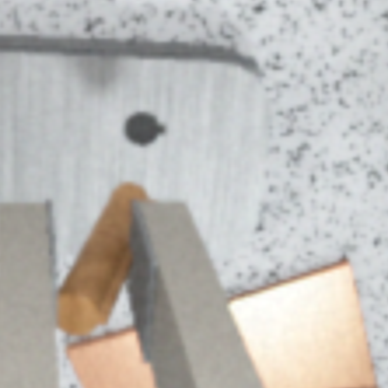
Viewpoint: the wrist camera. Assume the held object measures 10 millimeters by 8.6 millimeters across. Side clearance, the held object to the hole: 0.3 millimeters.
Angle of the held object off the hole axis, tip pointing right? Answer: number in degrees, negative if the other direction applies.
13
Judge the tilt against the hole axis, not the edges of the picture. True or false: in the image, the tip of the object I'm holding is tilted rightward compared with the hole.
True
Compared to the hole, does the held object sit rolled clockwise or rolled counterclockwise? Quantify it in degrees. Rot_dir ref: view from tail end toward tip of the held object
1° counterclockwise
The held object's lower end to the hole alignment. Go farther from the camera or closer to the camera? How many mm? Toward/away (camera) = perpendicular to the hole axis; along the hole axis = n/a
4.5 mm closer
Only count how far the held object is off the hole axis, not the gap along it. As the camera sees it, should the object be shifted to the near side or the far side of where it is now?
the near side
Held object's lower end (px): (130, 199)
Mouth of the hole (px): (142, 128)
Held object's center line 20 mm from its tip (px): (109, 243)
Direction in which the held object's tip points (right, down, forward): [0.31, -0.30, 0.90]
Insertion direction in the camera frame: [0.10, -0.31, 0.95]
